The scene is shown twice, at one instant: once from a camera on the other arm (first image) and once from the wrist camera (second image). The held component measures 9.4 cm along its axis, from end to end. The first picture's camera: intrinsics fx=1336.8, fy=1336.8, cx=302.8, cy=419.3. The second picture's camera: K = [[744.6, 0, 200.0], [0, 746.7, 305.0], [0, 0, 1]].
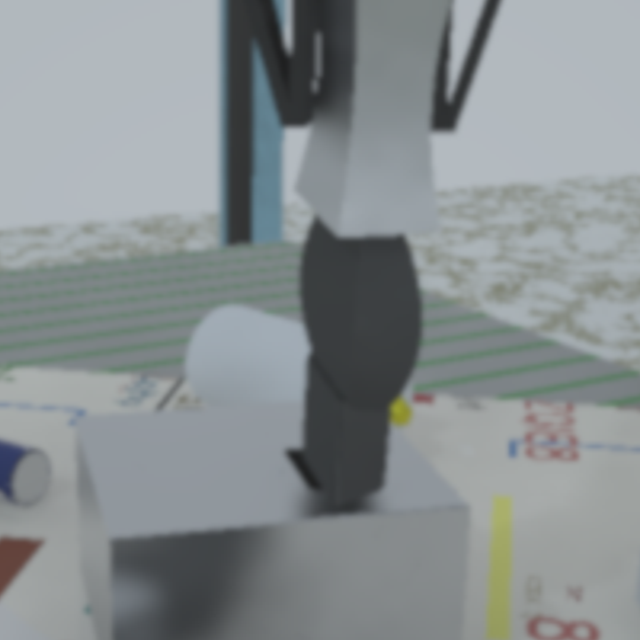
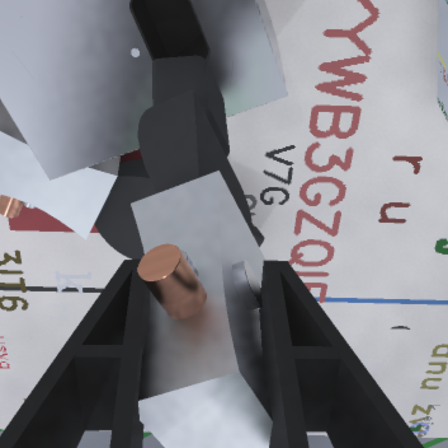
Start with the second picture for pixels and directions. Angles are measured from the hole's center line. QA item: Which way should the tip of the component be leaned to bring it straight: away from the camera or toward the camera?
The tip should be leaned 7° away from the camera.

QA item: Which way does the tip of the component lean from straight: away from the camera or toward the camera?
The tip leans 7° toward the camera.

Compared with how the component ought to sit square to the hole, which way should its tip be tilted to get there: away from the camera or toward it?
Away from the camera

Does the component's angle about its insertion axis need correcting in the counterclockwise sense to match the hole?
No.

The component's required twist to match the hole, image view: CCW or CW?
CW

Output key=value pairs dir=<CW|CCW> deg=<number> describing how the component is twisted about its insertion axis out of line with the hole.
dir=CCW deg=2

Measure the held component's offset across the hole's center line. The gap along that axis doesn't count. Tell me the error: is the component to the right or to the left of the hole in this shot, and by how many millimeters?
To the right, 4.6 millimeters

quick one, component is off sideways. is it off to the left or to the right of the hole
to the right

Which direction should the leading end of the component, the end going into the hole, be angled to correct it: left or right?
right

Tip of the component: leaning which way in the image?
Left

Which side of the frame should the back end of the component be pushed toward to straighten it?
Left

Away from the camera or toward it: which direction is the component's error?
Away from the camera.

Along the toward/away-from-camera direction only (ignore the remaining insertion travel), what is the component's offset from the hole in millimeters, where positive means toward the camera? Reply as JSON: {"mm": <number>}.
{"mm": -10.4}

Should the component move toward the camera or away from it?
toward
